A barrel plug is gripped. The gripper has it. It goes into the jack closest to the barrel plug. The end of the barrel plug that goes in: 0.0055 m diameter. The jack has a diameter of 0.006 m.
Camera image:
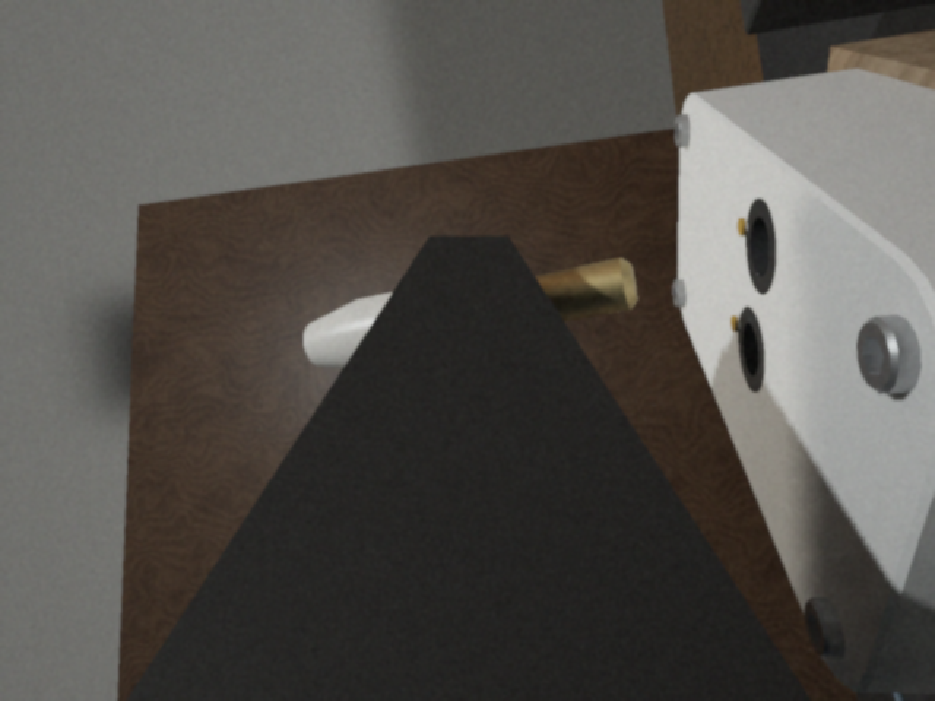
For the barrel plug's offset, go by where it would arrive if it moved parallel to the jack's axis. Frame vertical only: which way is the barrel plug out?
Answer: Toward the bottom

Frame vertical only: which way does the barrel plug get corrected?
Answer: Toward the top

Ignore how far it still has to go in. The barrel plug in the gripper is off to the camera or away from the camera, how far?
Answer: To the camera, 1.4 mm.

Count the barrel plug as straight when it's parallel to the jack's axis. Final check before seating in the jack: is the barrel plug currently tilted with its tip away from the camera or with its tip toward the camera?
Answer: It is tilted with its tip 10° toward the camera.

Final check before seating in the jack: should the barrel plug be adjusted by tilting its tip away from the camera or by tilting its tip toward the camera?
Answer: It should be adjusted by tilting its tip 10° away from the camera.

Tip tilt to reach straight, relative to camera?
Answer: 10° away from the camera.

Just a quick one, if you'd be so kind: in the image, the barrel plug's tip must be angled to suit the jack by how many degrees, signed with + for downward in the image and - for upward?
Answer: +6°

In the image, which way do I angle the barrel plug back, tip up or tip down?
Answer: Tip down
